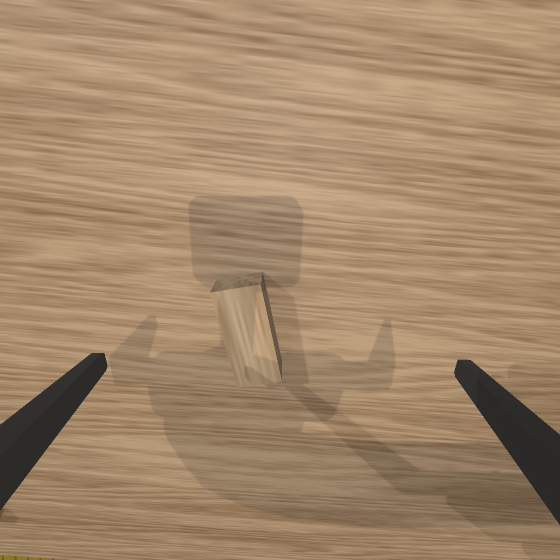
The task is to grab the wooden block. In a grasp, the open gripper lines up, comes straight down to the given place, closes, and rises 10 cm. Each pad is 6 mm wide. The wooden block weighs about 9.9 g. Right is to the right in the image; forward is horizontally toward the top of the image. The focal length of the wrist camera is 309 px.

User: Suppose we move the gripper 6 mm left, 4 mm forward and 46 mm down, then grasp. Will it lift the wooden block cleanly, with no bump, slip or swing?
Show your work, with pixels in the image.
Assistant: Open fingertips: (145, 286) and (388, 290)
Their height above the table: 8 mm
Way in: clear.
The fingers overlap it by 7 mm from their tips.
Width at the pads: 21 mm
Once gripped, the pads press on it head-on.
Weight: about 9.9 g
Center of mass: (249, 330), 23 mm horizontally from the middle of where it's gripped
The pads can hold that.
Answer: Yes.

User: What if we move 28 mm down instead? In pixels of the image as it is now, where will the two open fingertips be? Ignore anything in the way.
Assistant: (144, 315) and (418, 320)

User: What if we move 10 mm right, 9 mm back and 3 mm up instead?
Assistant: (141, 389) and (488, 396)

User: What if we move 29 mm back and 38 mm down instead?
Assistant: (164, 360) and (398, 364)

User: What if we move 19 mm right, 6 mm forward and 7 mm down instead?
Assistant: (173, 331) and (508, 337)
